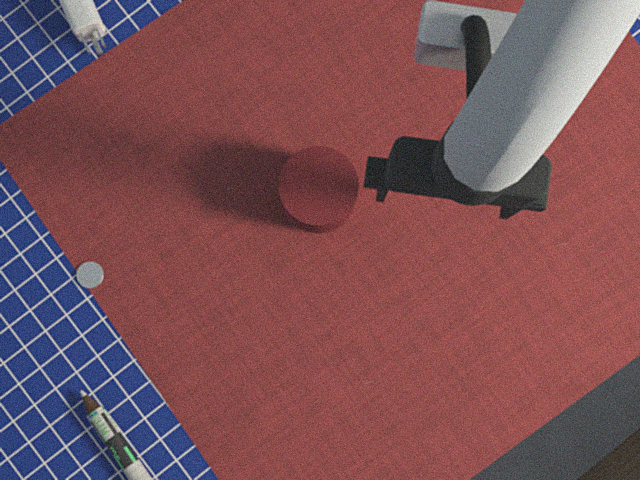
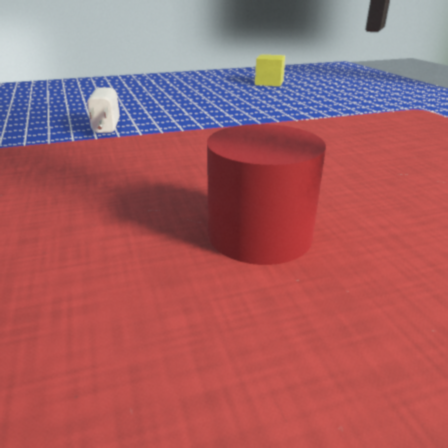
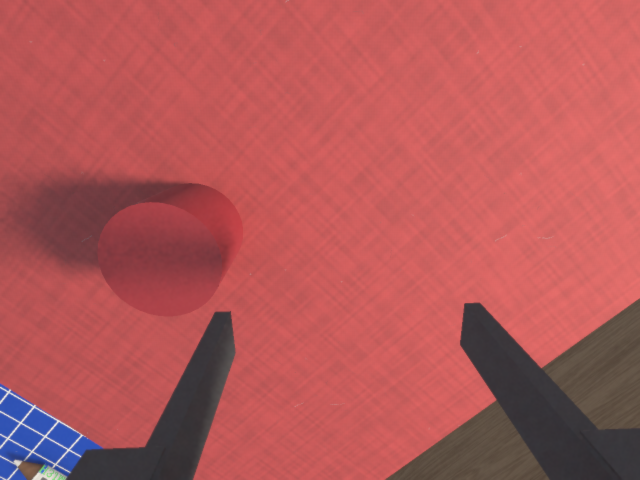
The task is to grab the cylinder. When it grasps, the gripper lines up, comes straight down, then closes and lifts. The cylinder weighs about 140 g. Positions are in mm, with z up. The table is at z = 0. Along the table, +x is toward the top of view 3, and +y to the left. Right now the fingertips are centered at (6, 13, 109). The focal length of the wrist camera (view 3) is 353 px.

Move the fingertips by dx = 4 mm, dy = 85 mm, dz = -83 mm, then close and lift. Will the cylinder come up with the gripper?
Yes.

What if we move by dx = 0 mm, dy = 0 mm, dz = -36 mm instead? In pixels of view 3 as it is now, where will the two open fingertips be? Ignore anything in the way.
(250, 286) and (429, 280)

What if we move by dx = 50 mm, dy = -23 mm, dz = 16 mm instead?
(292, 200) and (594, 190)

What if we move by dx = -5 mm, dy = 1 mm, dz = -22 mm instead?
(243, 311) and (435, 304)

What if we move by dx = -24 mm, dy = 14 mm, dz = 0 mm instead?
(199, 388) and (414, 380)
